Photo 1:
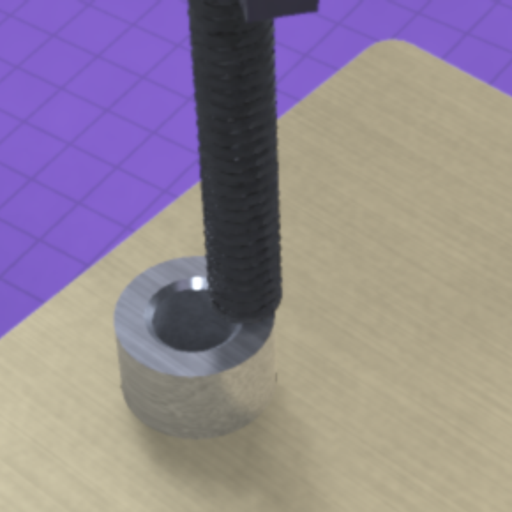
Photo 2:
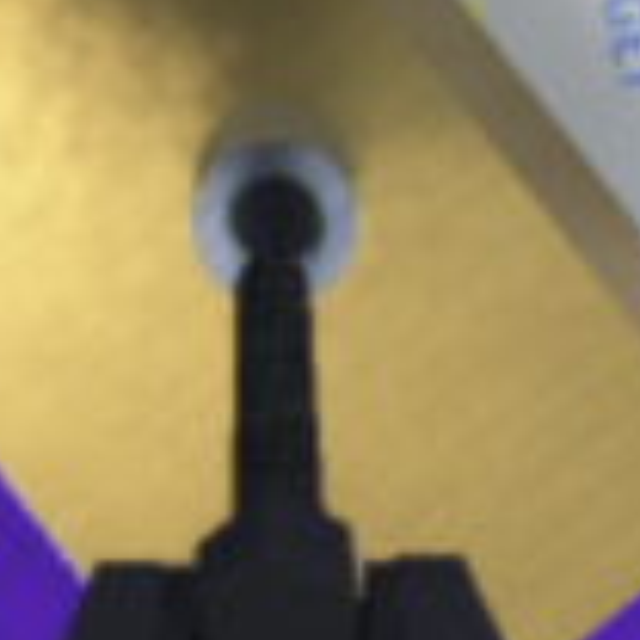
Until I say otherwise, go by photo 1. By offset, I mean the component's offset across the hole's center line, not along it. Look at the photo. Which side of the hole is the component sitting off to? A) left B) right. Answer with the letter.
B

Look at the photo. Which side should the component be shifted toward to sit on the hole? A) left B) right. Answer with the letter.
A
